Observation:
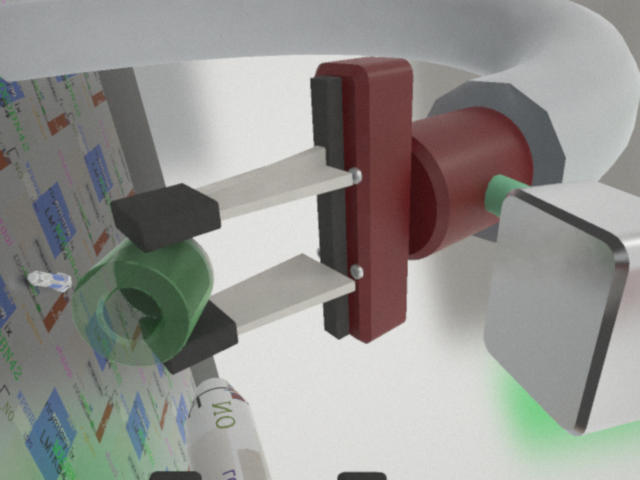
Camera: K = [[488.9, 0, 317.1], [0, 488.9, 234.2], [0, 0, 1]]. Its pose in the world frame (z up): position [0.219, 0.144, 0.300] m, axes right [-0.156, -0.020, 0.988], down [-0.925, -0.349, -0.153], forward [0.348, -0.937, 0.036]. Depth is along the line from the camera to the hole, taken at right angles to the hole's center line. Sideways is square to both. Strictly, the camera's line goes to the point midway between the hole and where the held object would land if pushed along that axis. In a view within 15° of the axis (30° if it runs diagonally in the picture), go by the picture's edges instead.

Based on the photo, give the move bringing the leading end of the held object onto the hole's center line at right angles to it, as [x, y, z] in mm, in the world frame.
[11.7, 6.6, -20.1]
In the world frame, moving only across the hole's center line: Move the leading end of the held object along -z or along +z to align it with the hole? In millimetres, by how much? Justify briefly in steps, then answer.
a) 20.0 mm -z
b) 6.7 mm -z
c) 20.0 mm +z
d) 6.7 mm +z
Move right ≈ -24.1 mm, along [-0.53, -0.32, 0.78]
Move farther from the camera ≈ 2.0 mm, along [-0.56, -0.57, -0.61]
z: -24.1 × 0.78 + 2.0 × -0.61 = -20.0 mm
Final answer: a
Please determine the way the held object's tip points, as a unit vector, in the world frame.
[0.77, -0.59, -0.23]
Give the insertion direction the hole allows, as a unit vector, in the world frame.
[0.64, -0.76, 0.12]
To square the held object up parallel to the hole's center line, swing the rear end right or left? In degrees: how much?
24 deg left
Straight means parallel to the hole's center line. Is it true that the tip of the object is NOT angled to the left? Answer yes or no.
no
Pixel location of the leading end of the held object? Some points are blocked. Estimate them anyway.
[212, 391]
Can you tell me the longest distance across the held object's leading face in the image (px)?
37
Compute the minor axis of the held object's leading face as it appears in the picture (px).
25
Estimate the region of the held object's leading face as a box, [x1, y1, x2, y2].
[194, 377, 230, 404]
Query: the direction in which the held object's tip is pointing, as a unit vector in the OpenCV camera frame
[-0.33, -0.47, 0.81]
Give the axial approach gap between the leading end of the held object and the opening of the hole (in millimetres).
13.0
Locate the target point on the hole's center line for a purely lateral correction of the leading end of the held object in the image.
[106, 348]
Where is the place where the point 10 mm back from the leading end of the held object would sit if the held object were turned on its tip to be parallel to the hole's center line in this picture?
[200, 424]
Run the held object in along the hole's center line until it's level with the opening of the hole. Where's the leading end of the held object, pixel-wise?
[225, 356]
